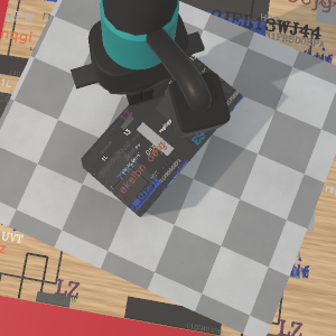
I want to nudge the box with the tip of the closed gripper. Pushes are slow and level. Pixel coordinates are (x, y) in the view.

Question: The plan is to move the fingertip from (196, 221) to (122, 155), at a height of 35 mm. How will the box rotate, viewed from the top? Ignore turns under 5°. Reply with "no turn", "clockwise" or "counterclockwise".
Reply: clockwise
